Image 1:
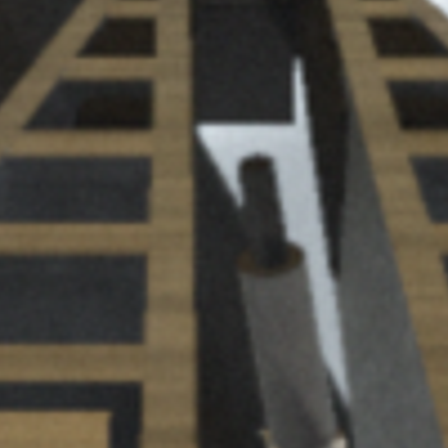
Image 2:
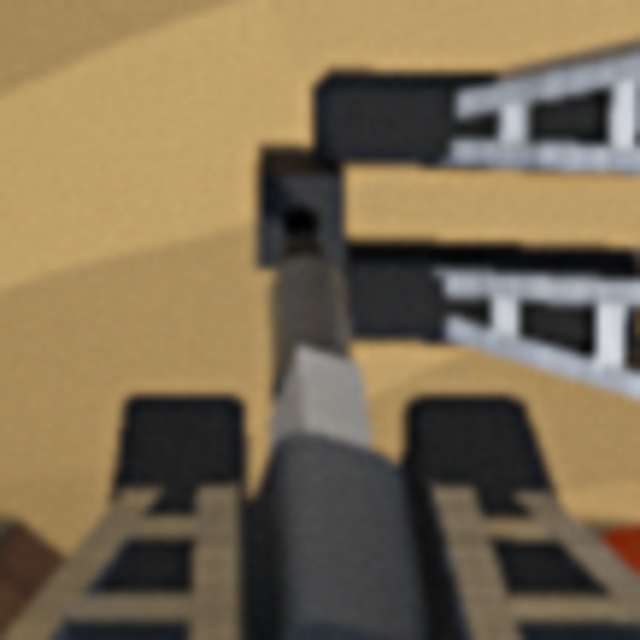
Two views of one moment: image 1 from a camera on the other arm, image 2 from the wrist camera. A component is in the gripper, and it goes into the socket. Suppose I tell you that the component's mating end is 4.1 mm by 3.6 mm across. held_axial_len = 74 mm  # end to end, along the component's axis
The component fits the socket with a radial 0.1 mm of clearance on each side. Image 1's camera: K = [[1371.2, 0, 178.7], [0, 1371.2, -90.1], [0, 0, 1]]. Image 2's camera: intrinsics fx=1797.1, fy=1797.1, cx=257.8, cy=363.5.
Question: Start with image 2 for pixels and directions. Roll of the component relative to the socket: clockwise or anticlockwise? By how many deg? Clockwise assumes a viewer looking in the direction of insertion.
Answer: Can't tell exactly from this view: probably between 24° clockwise and 9° anticlockwise. A closer look or another angle would help.
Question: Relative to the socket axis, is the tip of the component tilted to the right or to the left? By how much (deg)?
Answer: left, 1°
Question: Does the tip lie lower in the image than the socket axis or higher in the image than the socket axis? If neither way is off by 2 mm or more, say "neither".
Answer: neither
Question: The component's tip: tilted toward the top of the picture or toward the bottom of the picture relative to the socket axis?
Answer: up
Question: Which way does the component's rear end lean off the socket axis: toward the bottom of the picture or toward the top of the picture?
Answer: down
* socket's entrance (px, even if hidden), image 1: (242,103)
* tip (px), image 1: (254,162)
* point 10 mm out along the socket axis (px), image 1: (241,193)
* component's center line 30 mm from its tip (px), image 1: (299,412)
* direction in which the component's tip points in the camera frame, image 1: [-0.17, -0.94, -0.29]
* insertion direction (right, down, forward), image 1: [0.00, -0.95, -0.32]
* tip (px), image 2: (301,249)
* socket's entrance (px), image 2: (300,224)
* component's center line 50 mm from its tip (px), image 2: (324,500)
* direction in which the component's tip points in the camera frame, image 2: [-0.01, -0.41, 0.91]
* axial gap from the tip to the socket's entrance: 6.5 mm
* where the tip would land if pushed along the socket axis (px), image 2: (301,237)
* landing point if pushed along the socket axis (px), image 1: (256,104)
